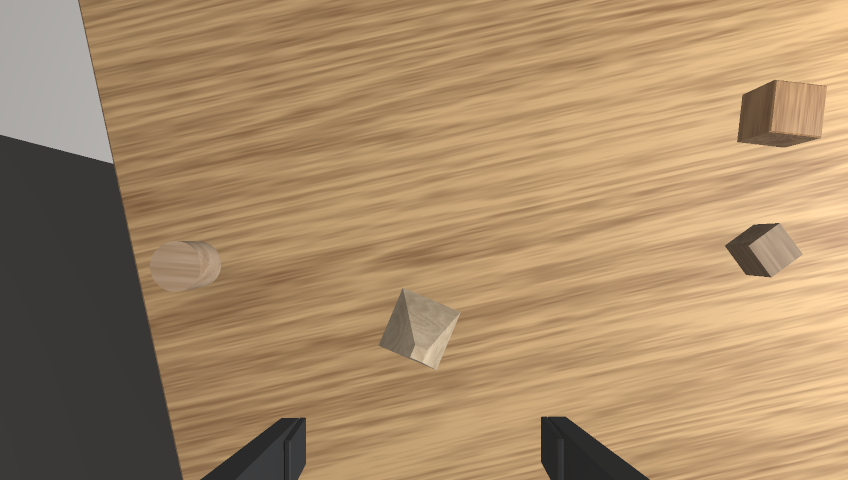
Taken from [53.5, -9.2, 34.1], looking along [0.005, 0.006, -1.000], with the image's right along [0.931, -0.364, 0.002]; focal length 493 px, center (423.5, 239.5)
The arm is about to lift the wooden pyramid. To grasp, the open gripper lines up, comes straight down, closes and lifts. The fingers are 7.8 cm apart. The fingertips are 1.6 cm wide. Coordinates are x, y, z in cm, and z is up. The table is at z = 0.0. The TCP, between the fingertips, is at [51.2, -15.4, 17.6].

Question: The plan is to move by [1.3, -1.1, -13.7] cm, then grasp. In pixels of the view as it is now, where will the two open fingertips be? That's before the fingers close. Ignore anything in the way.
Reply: [385, 359] and [512, 358]

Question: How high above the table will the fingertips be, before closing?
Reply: 3.9 cm

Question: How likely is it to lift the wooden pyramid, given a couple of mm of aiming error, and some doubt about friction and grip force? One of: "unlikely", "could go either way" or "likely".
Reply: likely
